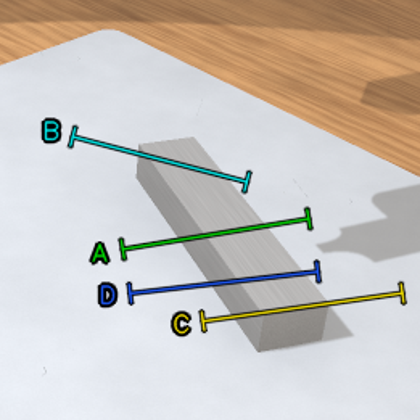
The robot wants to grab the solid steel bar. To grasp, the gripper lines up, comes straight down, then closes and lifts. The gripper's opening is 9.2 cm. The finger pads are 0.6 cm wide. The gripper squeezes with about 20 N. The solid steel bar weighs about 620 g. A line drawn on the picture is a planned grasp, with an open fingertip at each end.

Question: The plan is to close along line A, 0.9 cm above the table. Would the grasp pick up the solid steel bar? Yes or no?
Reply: Yes
